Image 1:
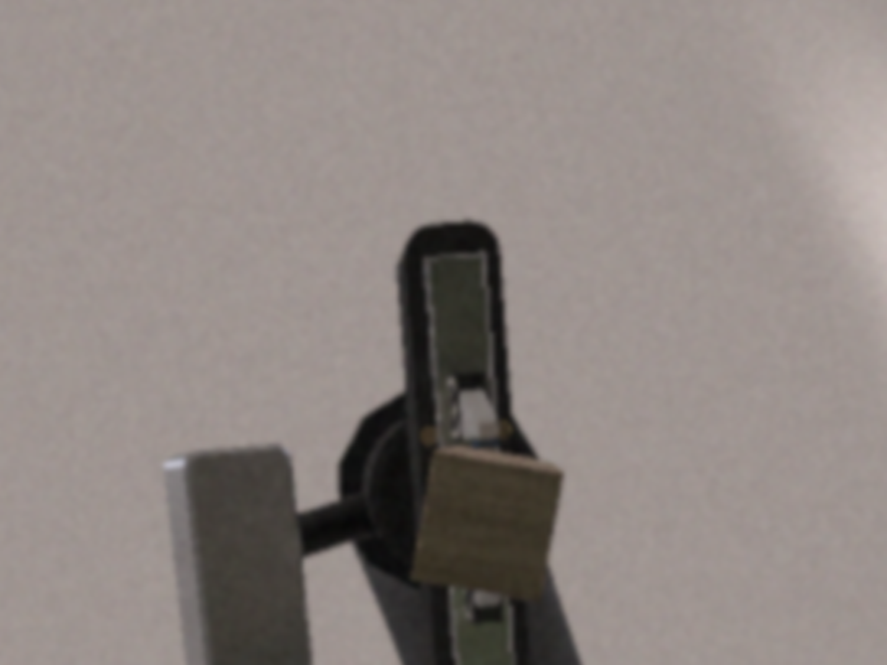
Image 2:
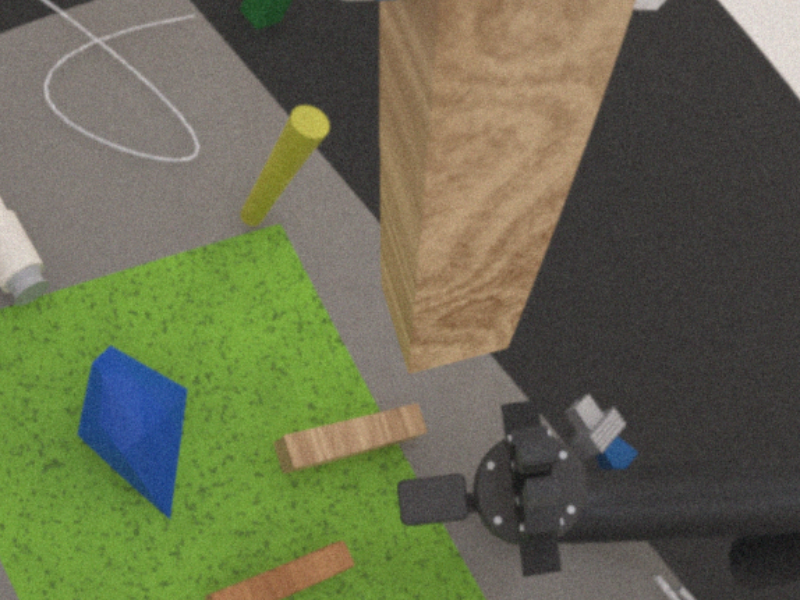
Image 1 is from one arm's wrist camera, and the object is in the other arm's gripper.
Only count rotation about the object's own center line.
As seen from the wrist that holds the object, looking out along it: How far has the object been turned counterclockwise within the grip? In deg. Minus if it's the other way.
14

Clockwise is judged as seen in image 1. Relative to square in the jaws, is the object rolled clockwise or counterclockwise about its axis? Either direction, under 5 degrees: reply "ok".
Clockwise

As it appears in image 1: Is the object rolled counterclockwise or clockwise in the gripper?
Clockwise

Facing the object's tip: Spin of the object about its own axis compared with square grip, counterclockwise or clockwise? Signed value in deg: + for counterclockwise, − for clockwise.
-14
